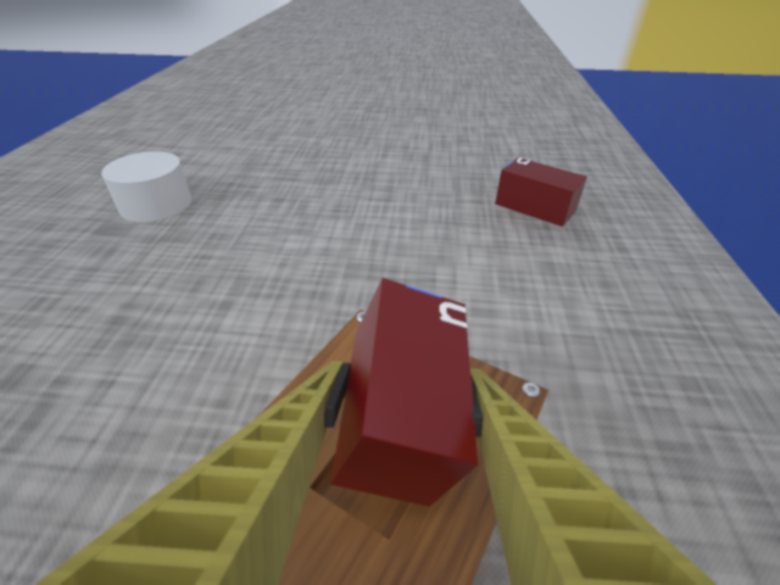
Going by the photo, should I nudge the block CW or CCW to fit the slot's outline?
Nudge it 27° CW.
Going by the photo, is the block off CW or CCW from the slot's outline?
It's off 27° CCW.
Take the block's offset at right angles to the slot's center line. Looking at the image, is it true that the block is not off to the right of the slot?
Yes
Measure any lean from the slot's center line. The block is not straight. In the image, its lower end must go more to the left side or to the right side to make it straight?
right
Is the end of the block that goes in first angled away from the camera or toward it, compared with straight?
away
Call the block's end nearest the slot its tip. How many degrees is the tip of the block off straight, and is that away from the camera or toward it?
3°, away from the camera
